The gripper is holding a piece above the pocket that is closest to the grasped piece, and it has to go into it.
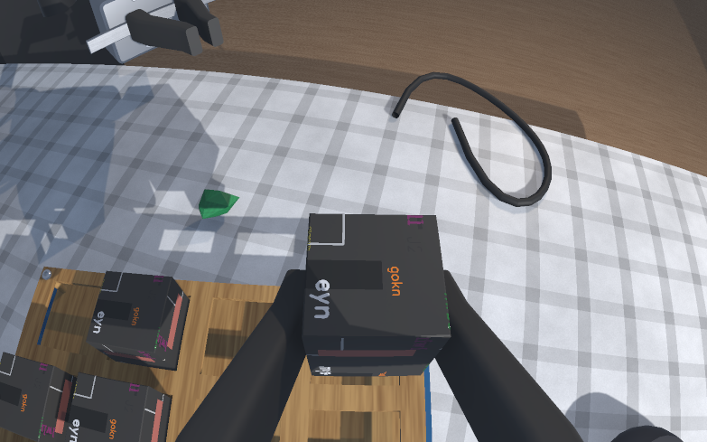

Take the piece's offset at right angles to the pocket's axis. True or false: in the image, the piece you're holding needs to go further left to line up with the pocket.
True

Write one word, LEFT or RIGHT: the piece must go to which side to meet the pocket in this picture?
LEFT

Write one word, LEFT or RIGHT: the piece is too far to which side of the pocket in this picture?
RIGHT

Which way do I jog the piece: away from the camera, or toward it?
away

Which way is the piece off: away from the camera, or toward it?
toward

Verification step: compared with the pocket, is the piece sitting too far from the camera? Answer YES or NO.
NO
